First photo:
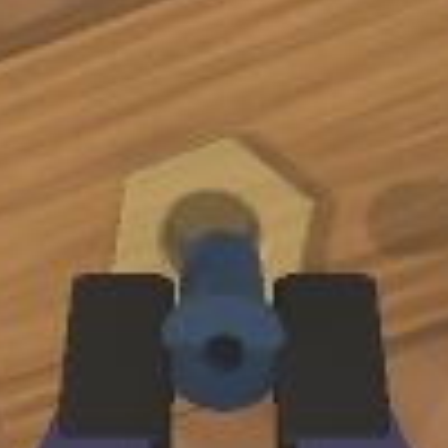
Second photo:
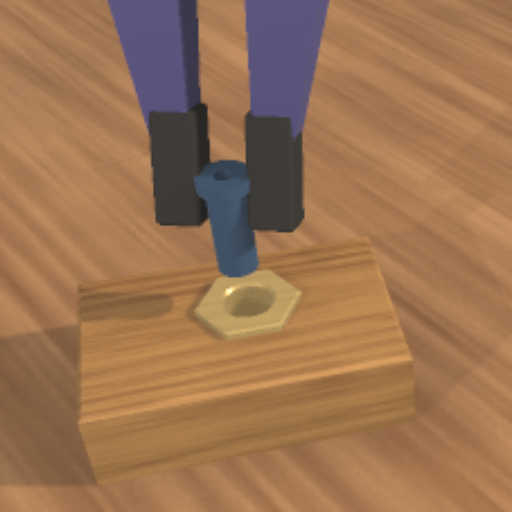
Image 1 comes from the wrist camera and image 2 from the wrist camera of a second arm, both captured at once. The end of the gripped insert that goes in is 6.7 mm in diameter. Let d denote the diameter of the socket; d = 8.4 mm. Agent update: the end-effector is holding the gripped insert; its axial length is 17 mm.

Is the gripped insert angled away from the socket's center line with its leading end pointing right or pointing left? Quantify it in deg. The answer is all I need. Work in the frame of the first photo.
0°
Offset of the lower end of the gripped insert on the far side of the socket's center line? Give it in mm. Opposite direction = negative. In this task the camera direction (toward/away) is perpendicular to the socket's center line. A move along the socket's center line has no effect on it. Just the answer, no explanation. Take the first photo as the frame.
0.0
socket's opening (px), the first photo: [212, 241]
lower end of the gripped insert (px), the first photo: [220, 270]
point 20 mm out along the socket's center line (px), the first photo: [214, 329]
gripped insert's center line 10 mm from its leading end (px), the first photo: [222, 315]
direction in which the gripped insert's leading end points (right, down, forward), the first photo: [-0.01, -0.36, 0.93]
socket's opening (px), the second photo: [248, 299]
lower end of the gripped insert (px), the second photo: [238, 265]
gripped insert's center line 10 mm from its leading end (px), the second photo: [230, 215]
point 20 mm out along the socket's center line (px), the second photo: [231, 200]
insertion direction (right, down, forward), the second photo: [0.03, 0.78, 0.63]
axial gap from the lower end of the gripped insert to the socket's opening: 7.3 mm
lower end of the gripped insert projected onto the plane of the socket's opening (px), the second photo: [244, 299]
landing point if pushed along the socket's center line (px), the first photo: [219, 240]
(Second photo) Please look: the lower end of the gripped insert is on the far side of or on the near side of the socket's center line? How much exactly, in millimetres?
0.2 mm to the far side
